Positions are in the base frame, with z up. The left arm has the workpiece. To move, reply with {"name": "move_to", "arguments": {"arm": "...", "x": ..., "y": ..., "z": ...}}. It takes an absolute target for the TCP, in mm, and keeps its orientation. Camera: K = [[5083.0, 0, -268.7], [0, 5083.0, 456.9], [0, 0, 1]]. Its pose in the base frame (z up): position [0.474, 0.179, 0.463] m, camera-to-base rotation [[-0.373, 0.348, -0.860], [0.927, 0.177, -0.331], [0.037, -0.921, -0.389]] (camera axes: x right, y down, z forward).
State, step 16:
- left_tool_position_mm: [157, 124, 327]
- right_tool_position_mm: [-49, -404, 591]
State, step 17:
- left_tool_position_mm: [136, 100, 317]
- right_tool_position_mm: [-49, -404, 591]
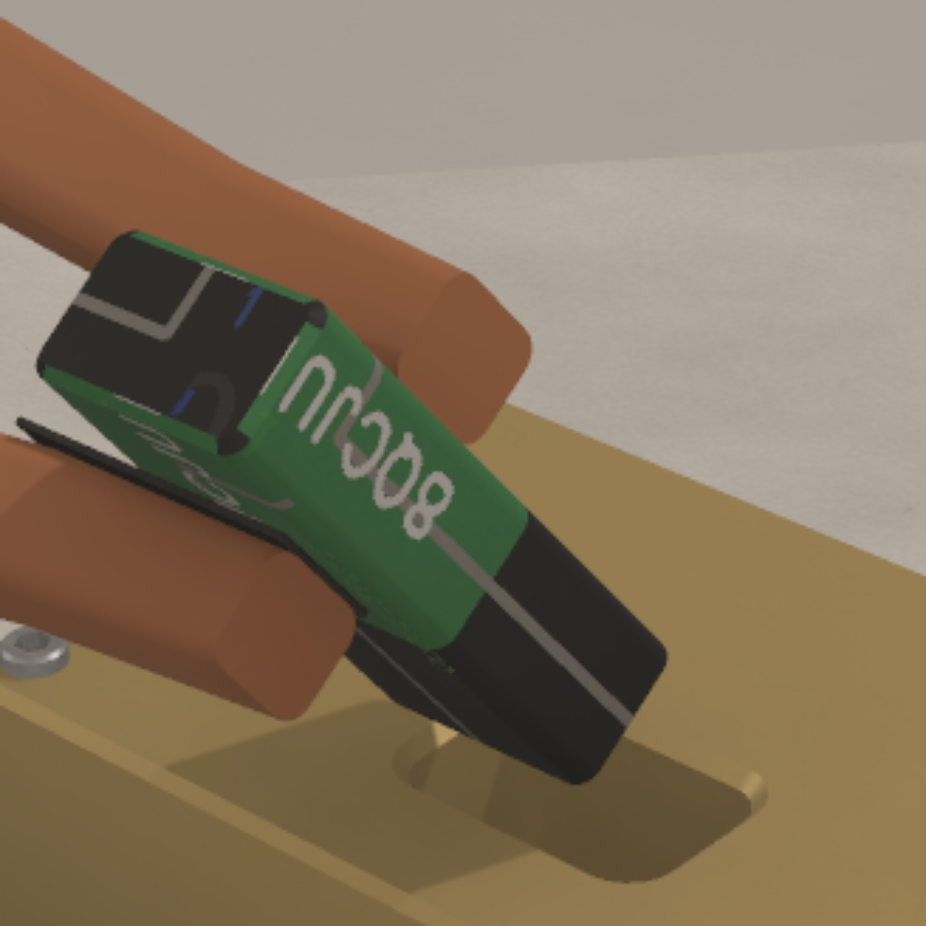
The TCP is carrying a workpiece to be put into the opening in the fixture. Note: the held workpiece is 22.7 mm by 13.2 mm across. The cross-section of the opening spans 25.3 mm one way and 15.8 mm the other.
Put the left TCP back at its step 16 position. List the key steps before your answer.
Now at [136, 100, 317]
Move by [21, 24, 10]
x: 136 + 21 = 157
y: 100 + 24 = 124
z: 317 + 10 = 327
Final answer: {"name": "move_to", "arguments": {"arm": "left", "x": 157, "y": 124, "z": 327}}
